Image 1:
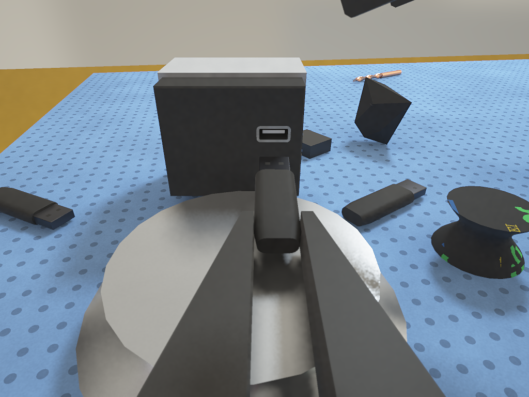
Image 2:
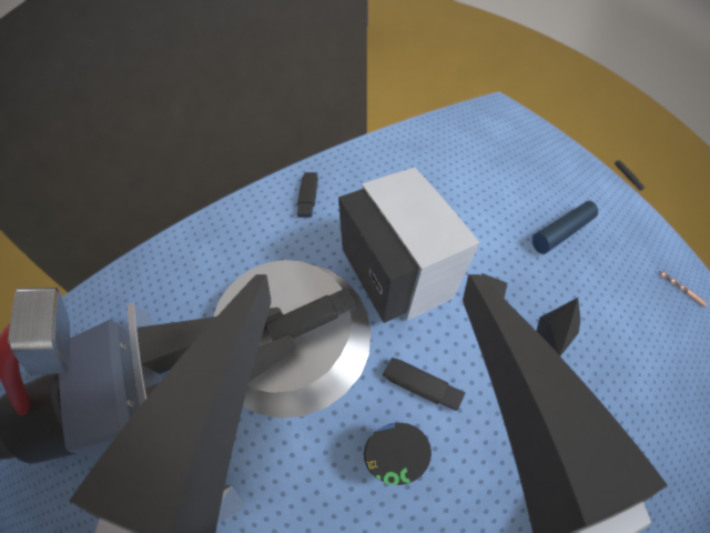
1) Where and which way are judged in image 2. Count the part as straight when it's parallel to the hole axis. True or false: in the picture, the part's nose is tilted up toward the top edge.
True
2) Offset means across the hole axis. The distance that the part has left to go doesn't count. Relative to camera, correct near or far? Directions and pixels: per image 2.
Near
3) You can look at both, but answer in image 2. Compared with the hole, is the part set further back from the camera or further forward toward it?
Further back
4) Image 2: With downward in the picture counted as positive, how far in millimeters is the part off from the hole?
+2.7 mm
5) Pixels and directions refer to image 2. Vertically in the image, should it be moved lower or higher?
Higher
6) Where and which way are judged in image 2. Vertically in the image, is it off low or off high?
Low
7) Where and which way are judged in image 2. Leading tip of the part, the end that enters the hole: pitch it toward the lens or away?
Away
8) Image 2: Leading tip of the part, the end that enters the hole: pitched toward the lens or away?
Toward the lens
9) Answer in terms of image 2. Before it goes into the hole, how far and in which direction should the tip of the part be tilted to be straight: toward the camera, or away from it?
4° away from the camera
